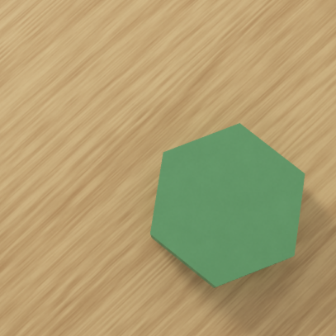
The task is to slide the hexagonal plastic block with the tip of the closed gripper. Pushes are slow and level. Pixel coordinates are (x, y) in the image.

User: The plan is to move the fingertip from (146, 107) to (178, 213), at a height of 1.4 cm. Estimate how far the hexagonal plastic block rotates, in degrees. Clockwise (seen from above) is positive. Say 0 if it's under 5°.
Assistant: -23

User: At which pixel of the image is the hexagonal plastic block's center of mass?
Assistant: (226, 206)
